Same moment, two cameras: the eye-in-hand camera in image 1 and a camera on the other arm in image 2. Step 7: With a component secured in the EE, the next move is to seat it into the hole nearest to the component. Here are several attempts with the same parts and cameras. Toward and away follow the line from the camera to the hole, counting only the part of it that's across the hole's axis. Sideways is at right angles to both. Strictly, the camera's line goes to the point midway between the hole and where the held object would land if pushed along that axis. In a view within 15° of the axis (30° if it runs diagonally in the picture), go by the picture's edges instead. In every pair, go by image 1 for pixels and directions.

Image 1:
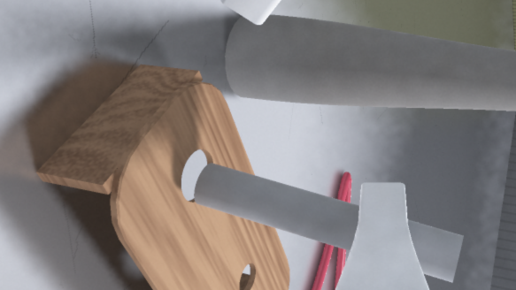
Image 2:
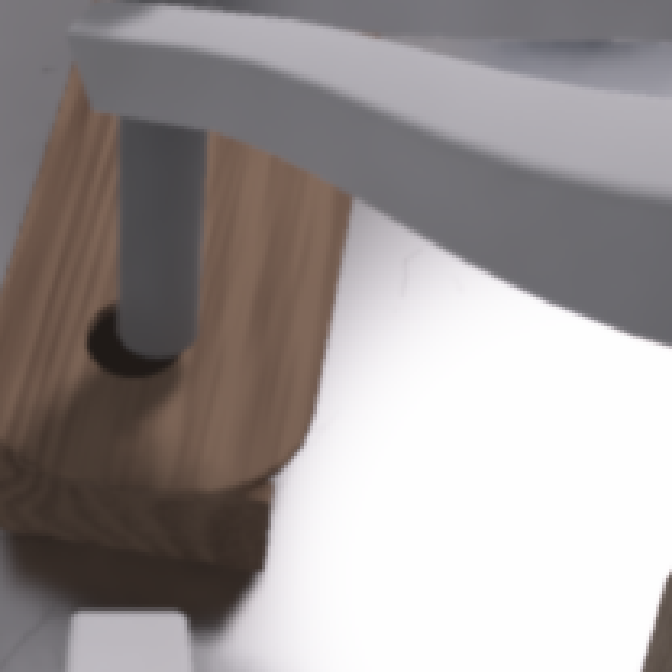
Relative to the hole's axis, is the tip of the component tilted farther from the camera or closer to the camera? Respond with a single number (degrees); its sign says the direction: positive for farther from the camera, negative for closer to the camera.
-8
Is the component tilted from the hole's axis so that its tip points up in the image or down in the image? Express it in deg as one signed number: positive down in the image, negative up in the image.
-6
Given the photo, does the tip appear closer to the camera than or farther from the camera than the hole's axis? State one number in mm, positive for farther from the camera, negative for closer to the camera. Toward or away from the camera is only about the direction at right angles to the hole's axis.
-4.1
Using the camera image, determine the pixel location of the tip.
[205, 183]

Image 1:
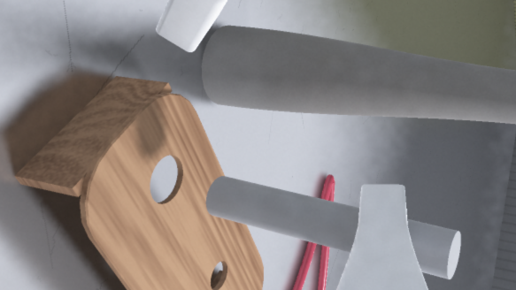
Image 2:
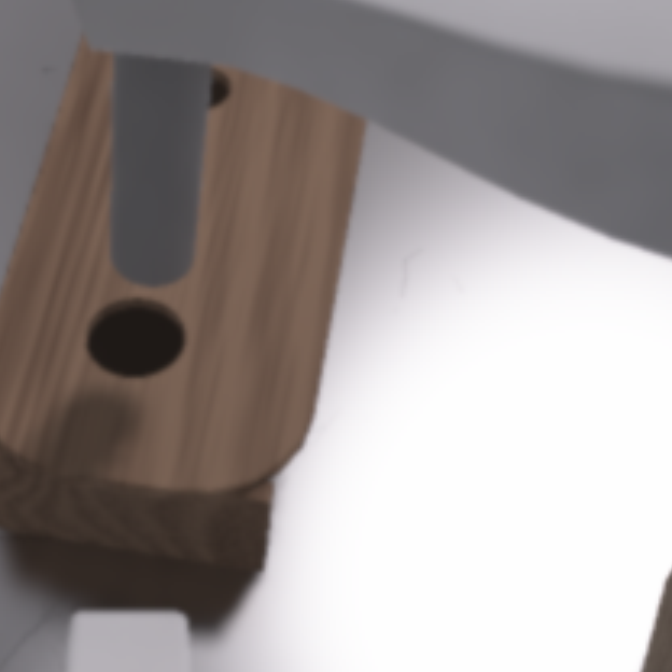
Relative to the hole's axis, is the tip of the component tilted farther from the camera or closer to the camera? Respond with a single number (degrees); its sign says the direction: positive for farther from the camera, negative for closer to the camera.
3
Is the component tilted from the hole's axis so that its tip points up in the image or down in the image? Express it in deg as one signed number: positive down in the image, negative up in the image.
-2
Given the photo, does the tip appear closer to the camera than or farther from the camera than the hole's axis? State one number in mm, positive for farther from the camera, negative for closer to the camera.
-3.1
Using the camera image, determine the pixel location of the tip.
[219, 195]

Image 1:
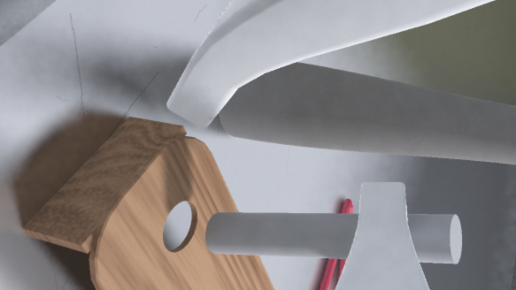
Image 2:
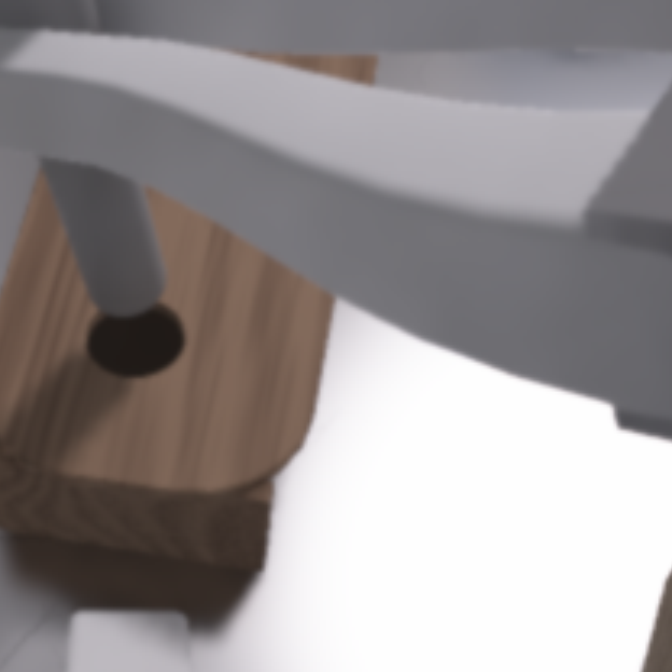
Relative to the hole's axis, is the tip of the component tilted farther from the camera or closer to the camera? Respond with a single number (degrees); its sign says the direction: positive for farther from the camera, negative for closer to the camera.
5
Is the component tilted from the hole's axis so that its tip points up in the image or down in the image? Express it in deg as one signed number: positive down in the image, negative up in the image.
10
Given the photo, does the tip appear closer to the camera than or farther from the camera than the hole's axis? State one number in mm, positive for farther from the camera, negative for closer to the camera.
0.2
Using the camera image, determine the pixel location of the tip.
[218, 232]

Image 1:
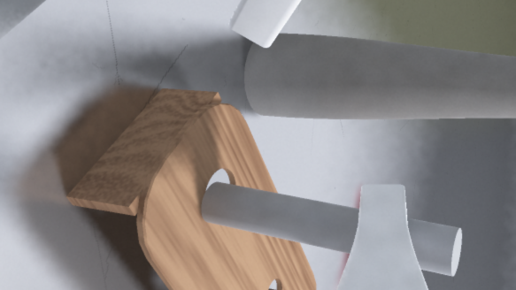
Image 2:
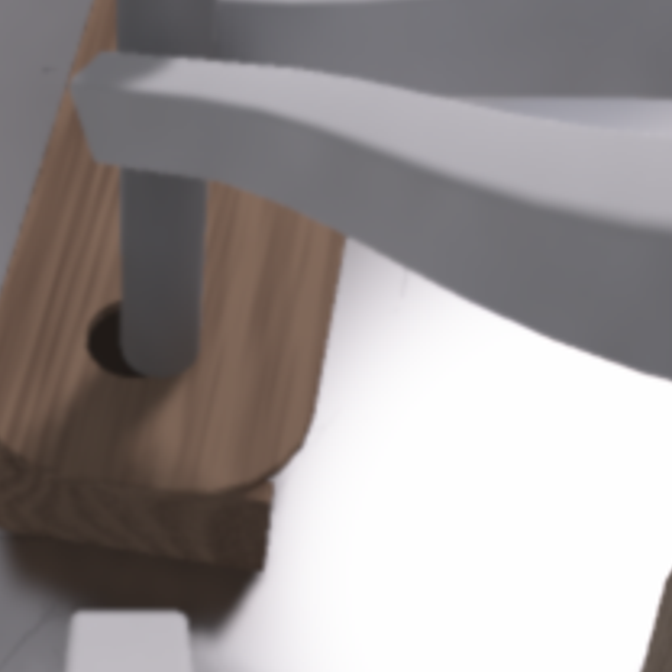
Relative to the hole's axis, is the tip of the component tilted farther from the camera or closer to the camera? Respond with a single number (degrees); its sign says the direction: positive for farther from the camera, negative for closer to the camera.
-2
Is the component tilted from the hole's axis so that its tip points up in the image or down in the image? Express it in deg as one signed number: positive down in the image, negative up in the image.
-3
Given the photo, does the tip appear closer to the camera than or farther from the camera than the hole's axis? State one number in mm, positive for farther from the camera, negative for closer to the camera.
-3.4
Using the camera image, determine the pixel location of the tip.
[213, 202]

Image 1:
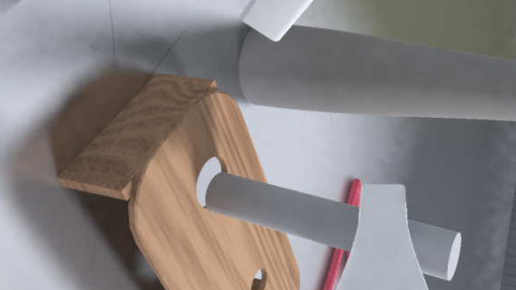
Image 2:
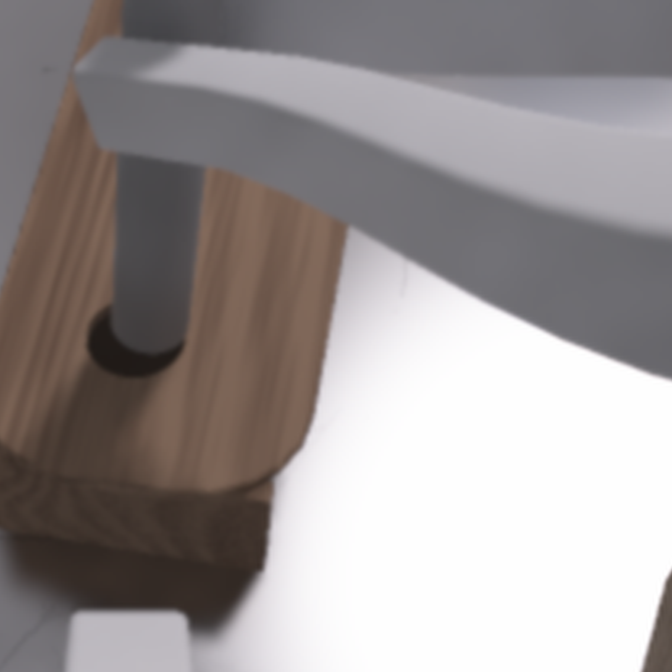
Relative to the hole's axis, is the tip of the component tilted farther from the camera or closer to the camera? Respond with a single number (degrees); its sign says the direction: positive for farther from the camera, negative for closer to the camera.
2
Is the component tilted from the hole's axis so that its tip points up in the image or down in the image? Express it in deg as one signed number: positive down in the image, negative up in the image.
-3
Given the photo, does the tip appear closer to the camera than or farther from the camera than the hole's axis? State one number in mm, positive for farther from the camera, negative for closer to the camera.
-0.4
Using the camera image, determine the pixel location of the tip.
[218, 191]
